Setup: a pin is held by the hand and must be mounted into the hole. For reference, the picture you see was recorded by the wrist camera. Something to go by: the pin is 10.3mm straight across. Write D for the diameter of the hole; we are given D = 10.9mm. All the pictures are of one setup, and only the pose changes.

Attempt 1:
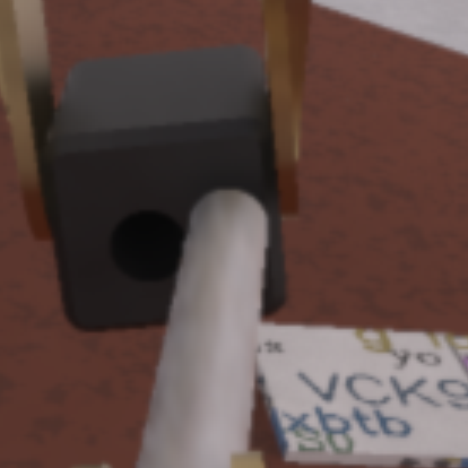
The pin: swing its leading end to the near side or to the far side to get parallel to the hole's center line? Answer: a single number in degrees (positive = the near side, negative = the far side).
-1
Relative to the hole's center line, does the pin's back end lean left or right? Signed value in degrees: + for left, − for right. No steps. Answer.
4
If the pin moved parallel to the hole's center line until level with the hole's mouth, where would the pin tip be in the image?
(228, 211)
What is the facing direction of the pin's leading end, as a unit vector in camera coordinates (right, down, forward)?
[0.09, -0.38, 0.92]

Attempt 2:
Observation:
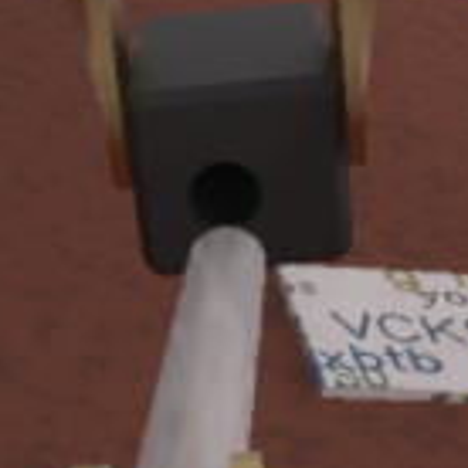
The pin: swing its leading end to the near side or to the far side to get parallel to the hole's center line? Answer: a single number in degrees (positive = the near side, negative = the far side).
7
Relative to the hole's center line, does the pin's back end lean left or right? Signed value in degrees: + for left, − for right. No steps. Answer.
4
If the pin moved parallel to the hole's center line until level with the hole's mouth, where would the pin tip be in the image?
(225, 205)
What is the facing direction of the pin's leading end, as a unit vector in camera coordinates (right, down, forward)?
[0.09, -0.29, 0.95]

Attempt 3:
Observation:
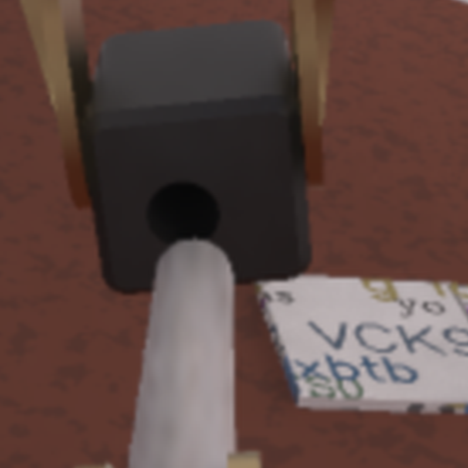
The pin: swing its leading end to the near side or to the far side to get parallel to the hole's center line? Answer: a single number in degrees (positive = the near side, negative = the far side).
9
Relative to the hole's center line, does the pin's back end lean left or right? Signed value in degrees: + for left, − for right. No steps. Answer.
1
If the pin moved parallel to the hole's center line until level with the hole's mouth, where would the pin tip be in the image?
(194, 218)
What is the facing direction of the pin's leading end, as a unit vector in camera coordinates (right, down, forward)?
[0.02, -0.27, 0.96]

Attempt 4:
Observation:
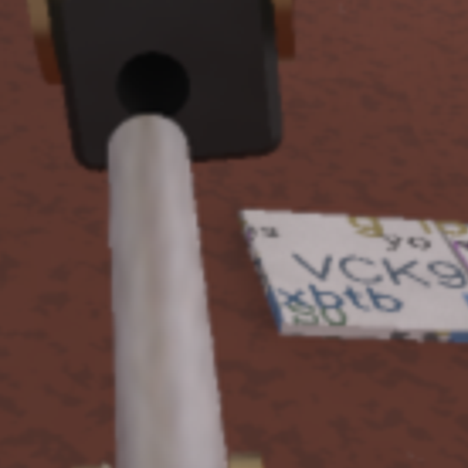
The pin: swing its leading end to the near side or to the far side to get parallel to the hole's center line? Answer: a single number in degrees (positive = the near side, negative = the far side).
-8
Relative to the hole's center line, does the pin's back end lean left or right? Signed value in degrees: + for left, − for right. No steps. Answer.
-5
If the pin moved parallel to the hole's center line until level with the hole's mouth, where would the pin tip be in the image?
(154, 86)
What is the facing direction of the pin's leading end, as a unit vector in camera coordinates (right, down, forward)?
[-0.06, -0.53, 0.84]

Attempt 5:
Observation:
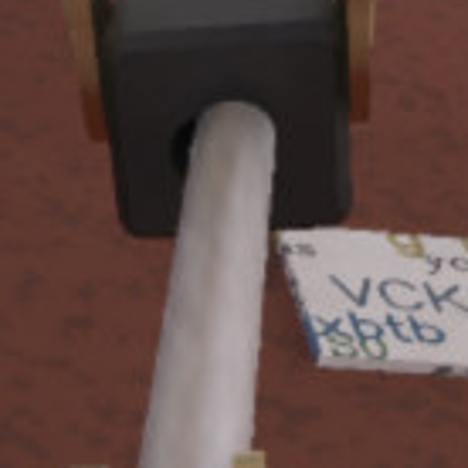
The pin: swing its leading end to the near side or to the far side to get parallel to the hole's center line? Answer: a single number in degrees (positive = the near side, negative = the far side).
-8
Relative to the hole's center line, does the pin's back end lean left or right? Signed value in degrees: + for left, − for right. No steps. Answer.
4
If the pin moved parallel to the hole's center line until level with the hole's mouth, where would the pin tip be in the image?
(234, 126)
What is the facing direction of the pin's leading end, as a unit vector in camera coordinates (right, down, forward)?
[0.09, -0.56, 0.82]

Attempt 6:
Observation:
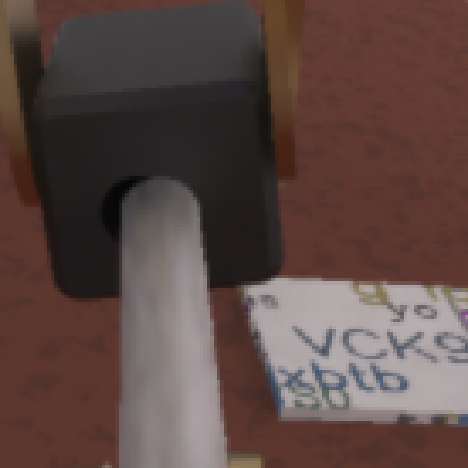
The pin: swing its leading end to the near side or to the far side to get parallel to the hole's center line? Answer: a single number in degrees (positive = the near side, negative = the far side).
0
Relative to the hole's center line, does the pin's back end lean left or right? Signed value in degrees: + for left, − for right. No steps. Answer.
-3
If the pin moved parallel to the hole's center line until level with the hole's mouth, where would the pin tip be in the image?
(160, 211)
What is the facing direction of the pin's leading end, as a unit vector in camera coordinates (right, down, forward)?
[-0.04, -0.40, 0.91]

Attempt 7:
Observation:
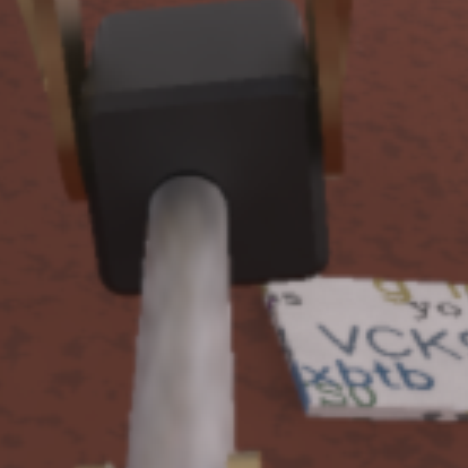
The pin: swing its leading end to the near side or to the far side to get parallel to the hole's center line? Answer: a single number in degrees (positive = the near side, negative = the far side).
0
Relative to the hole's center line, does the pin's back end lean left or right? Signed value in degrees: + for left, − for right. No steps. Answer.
0
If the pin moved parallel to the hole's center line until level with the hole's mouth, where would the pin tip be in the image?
(188, 208)
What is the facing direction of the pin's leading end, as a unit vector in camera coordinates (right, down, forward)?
[0.01, -0.41, 0.91]
